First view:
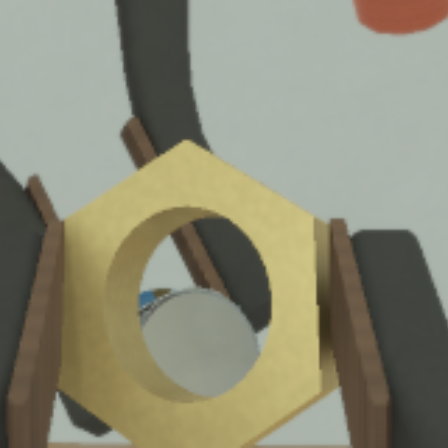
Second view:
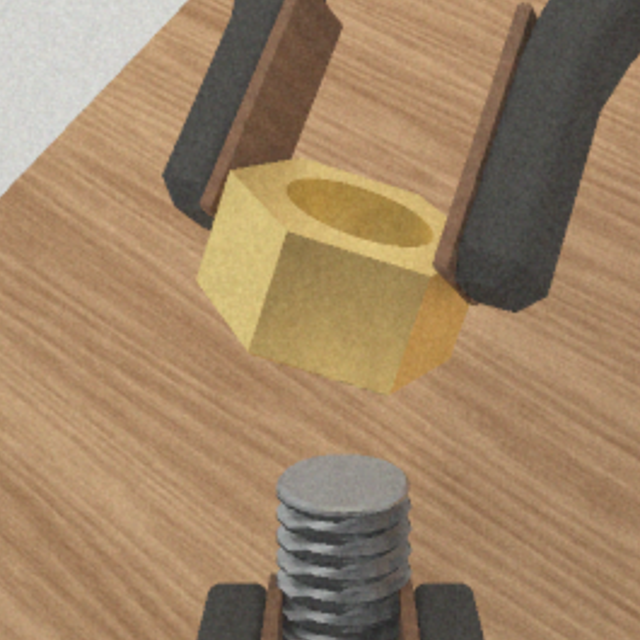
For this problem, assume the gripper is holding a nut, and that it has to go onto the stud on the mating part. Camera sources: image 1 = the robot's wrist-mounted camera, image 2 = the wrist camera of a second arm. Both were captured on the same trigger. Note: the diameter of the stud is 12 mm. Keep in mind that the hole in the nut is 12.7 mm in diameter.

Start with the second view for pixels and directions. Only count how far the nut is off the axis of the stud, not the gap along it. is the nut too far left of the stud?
yes
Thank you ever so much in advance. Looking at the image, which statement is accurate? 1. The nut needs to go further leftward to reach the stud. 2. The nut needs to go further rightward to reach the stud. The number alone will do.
2
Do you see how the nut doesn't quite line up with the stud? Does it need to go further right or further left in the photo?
It needs to go further right.
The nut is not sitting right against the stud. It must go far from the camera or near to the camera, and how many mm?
Far from the camera, by 3.5 mm.
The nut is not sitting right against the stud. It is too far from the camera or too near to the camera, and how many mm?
Too near to the camera, by 3.5 mm.
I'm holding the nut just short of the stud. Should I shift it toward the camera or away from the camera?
I should shift it away from the camera.
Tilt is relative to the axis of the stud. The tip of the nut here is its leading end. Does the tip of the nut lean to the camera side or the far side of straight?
It leans to the far side, by 9.0°.
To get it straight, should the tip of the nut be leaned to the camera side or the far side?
Lean it 9.0° to the camera side.
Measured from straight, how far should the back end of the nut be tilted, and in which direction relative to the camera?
9.0°, away from the camera
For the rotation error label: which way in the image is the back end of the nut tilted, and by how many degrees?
Right, 17.6°
